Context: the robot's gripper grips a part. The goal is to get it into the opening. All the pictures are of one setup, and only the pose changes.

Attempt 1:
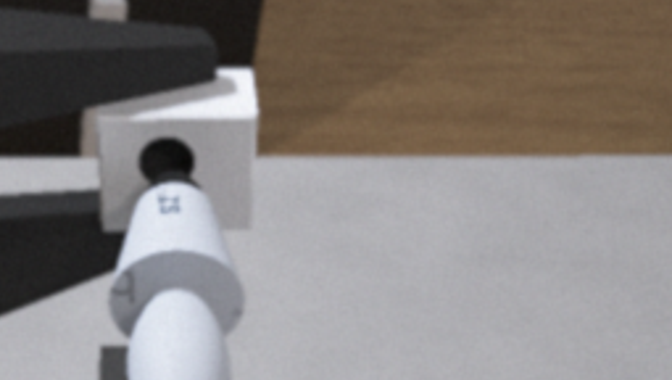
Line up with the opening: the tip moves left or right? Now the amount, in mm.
Left, 1 mm
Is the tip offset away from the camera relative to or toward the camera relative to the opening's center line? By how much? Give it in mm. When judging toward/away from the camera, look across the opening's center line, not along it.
Away, 1 mm
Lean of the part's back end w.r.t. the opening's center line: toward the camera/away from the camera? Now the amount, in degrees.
Away, 4°

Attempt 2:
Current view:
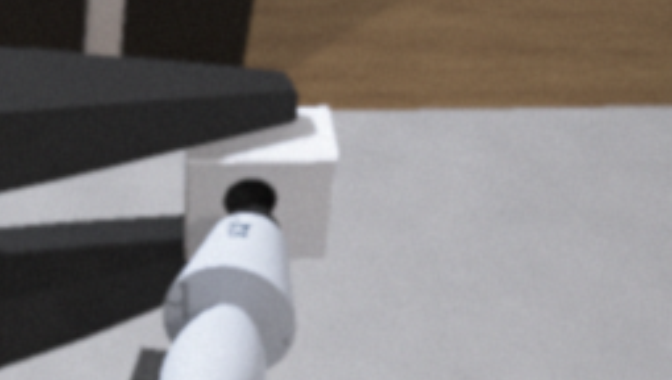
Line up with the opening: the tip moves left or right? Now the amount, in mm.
0 mm
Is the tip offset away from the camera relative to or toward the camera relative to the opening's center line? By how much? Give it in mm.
Toward, 4 mm
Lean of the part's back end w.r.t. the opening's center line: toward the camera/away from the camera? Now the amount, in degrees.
Toward, 8°

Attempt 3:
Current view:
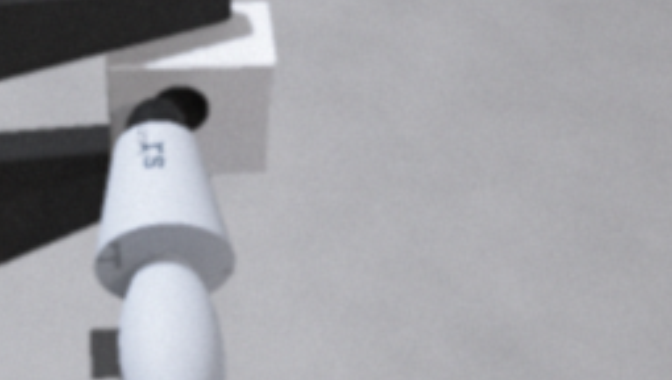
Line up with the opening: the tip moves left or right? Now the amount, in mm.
Right, 4 mm
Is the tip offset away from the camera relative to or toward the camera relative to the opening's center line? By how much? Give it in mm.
Toward, 4 mm
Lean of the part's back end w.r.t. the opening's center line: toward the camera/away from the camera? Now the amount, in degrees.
Away, 10°

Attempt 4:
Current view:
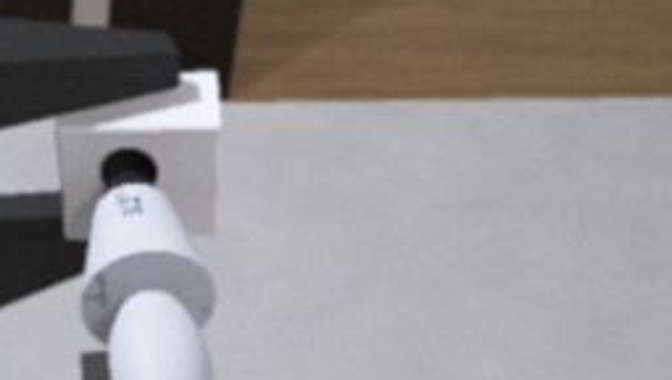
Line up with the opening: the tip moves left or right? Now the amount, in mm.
0 mm
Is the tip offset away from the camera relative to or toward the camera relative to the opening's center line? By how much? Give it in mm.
Away, 2 mm

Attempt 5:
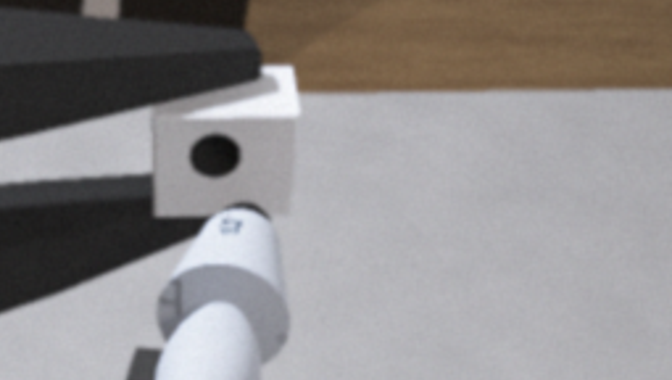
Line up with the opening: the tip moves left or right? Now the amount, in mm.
Left, 4 mm
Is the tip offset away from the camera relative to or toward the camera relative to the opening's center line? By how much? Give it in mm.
Toward, 2 mm
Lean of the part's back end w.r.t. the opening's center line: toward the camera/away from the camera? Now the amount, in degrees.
Toward, 7°

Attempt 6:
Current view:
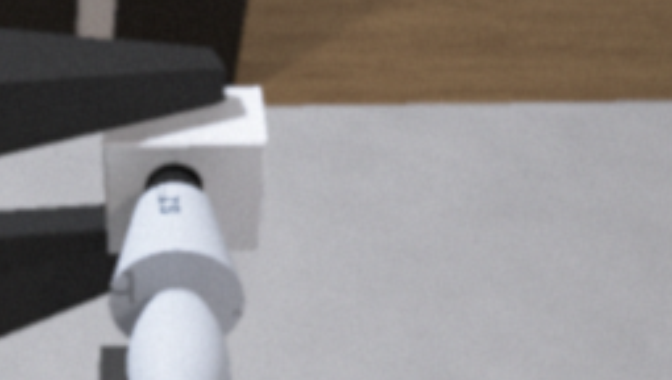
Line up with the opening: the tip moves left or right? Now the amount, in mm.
0 mm
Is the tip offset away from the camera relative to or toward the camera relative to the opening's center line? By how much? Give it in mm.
0 mm
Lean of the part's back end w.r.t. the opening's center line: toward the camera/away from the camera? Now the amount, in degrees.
0°

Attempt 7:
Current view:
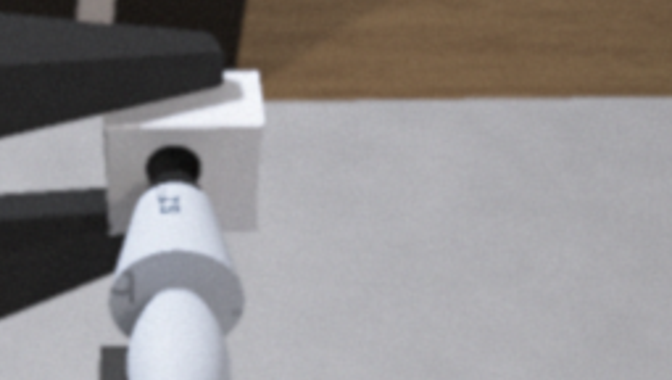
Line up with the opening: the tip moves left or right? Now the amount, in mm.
0 mm
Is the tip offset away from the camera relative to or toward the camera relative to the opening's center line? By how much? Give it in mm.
0 mm
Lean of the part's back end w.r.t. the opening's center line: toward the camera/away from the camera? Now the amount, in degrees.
0°
